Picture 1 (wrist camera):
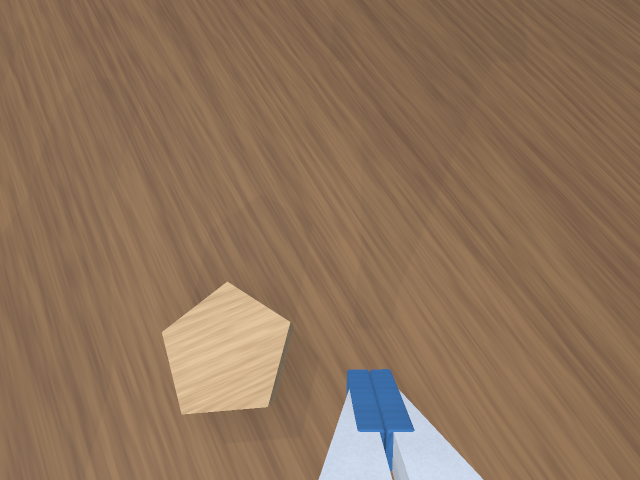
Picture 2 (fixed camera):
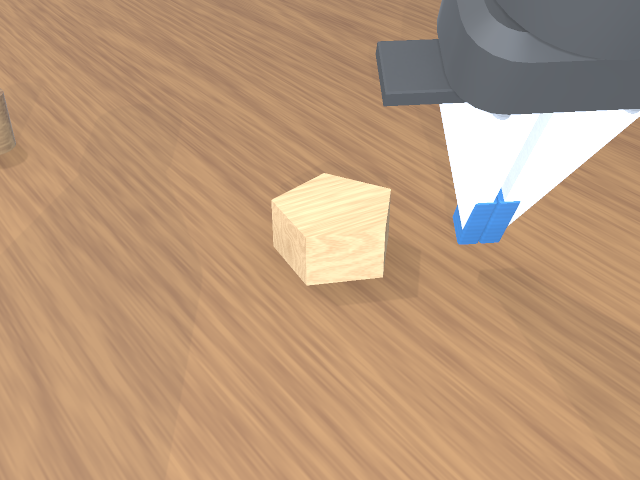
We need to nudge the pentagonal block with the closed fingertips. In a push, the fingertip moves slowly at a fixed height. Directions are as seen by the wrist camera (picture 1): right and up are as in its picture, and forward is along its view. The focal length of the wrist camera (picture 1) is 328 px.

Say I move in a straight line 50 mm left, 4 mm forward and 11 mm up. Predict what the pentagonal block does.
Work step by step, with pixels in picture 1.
The push goes from (368, 384) to (232, 349).
In picture 1, it goes mostly left.
The center of mass is at (233, 349).
The push's line passes through the center of mass.
Pushing left, through the center of mass, slides it with almost no turn.
Answer: It slides along with almost no turn.
